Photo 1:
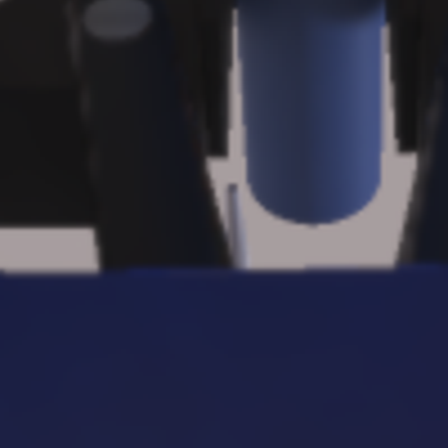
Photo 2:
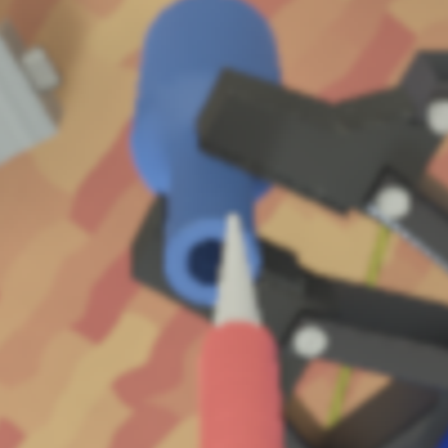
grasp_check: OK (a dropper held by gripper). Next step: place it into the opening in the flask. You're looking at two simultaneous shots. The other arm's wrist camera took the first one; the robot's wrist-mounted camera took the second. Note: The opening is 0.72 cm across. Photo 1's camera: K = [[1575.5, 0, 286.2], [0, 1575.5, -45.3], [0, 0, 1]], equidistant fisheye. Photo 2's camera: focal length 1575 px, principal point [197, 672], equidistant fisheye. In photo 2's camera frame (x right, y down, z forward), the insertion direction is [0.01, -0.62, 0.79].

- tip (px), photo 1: [232, 187]
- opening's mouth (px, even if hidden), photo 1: [314, 177]
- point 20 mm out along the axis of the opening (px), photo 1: [317, 307]
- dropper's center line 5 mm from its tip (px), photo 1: [235, 222]
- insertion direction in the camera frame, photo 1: [-0.03, -0.77, -0.64]
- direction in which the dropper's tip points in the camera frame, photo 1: [-0.03, -0.77, -0.64]
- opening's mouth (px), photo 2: [211, 262]
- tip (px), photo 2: [233, 218]
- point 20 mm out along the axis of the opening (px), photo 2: [212, 327]
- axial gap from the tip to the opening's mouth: 2 mm
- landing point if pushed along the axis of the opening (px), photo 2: [233, 212]
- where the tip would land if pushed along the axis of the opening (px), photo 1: [231, 173]
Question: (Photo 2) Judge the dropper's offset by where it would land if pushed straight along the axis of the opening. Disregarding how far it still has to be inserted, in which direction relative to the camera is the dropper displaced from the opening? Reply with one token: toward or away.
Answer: toward
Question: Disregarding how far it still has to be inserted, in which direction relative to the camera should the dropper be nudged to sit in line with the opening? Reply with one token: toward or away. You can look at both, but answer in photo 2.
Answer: away
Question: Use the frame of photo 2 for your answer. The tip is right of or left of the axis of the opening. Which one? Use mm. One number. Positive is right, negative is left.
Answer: 3
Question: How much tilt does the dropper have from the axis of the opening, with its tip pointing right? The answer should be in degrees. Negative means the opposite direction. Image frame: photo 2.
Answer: 0
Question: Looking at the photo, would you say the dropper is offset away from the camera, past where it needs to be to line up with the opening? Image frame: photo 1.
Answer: Yes
